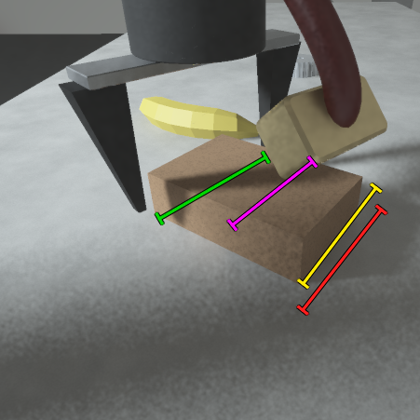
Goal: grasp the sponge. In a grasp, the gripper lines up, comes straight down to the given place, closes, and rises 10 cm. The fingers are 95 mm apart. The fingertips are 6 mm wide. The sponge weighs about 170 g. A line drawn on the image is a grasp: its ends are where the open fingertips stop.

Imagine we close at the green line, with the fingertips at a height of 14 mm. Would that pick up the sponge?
Yes.
